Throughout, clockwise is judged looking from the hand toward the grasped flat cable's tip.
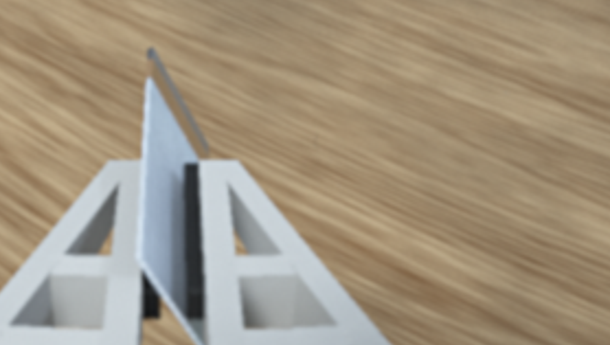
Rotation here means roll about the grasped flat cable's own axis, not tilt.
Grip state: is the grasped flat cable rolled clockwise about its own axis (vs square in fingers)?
no

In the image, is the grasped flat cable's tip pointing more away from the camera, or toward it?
away
